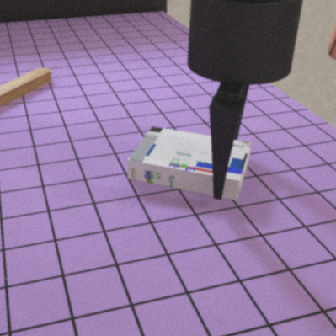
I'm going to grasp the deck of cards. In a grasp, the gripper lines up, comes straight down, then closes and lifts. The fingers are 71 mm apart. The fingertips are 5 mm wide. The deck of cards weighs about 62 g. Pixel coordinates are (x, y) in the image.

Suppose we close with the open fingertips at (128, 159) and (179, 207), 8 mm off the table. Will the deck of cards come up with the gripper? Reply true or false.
false
